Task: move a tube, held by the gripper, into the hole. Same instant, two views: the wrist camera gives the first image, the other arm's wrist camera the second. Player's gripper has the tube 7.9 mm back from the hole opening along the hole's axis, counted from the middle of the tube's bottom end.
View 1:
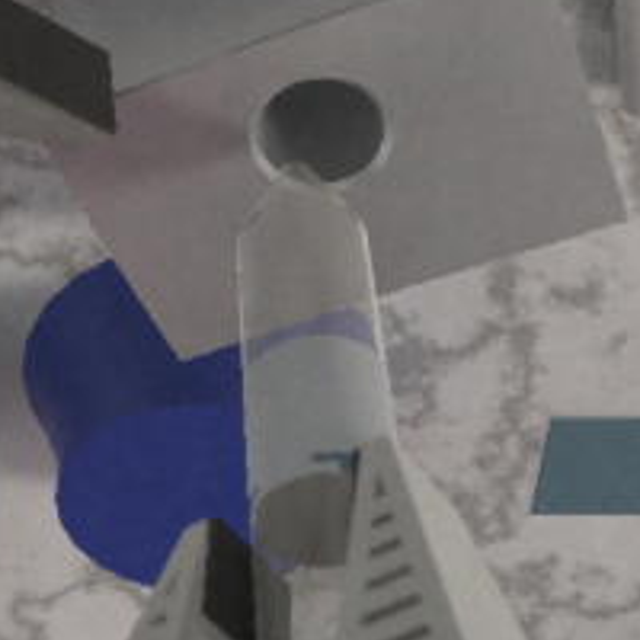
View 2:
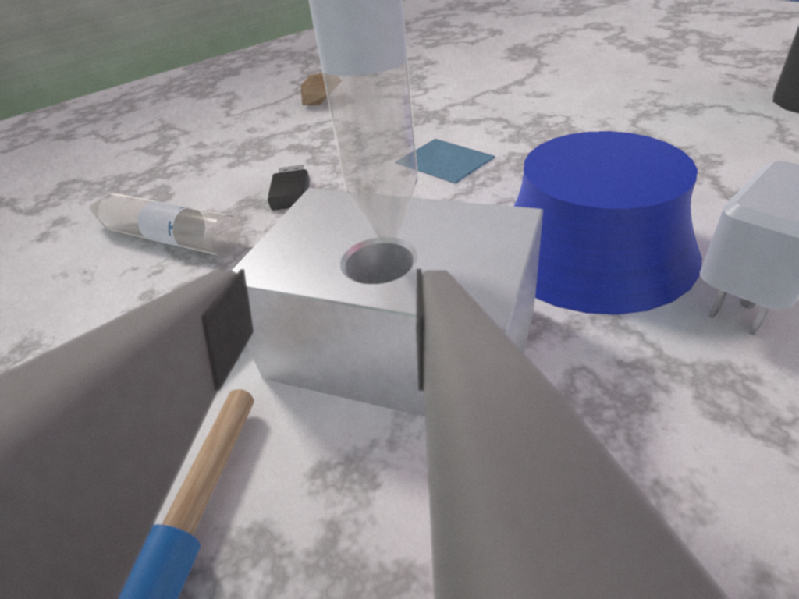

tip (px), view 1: (295, 173)
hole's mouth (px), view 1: (321, 136)
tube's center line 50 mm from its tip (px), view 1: (319, 417)
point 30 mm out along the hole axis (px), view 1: (329, 257)
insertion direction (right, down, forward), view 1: [-0.04, -0.77, 0.63]
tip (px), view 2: (389, 238)
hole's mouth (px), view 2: (378, 259)
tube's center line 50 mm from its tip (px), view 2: (360, 35)
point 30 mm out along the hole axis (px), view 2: (362, 162)
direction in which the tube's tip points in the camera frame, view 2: [0.10, 0.78, 0.62]
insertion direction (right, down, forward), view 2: [0.10, 0.74, 0.67]
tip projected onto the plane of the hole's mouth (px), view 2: (392, 262)
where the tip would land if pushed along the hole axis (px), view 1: (293, 144)
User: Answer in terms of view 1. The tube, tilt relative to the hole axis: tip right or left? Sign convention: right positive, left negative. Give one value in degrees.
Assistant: -2
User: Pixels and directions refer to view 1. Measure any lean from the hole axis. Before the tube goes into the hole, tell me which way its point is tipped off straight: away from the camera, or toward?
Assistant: Toward
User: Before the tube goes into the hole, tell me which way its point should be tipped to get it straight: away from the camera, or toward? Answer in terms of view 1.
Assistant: Away
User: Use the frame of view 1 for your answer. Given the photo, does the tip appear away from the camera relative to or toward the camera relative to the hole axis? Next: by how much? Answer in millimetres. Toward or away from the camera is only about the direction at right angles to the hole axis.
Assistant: away, 1.2 mm
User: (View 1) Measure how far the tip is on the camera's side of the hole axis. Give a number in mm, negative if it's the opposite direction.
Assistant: -1.2
